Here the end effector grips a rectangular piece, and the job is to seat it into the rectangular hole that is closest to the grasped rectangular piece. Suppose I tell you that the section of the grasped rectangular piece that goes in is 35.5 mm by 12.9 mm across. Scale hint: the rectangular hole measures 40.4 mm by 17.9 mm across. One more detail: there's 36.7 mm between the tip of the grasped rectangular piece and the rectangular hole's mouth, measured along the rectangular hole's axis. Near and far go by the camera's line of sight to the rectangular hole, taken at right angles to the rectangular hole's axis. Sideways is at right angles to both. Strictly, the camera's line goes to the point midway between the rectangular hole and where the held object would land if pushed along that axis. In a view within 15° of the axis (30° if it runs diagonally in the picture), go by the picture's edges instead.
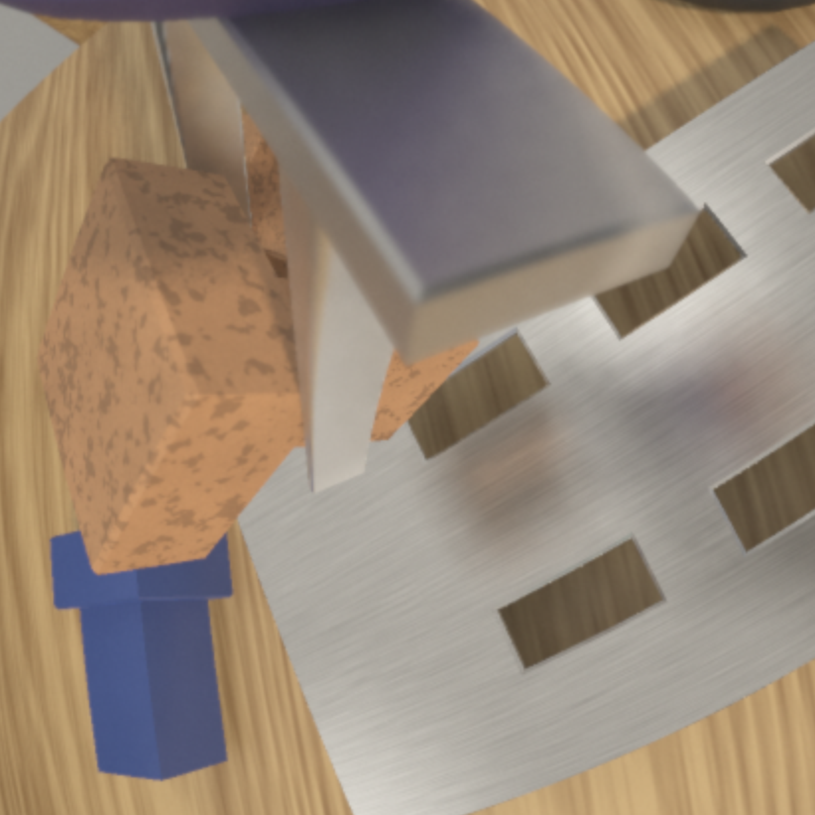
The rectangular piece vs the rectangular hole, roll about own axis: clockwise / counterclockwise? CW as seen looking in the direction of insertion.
counterclockwise

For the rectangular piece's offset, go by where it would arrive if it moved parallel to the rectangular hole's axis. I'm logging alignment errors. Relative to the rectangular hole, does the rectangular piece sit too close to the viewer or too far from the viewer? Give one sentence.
It sits too close to the viewer.

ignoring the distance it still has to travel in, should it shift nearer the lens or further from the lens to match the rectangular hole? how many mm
further from the lens, 2 mm

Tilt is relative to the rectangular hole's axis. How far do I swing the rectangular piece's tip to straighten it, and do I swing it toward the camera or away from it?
10°, away from the camera

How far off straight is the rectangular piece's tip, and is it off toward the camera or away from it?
10°, toward the camera
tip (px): x=418, y=372
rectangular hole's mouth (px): x=469, y=396
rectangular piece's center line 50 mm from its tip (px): x=230, y=370
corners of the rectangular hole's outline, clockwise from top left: x=398, y=407, x=515, y=331, x=546, y=383, x=424, y=460
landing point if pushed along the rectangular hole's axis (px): x=472, y=404
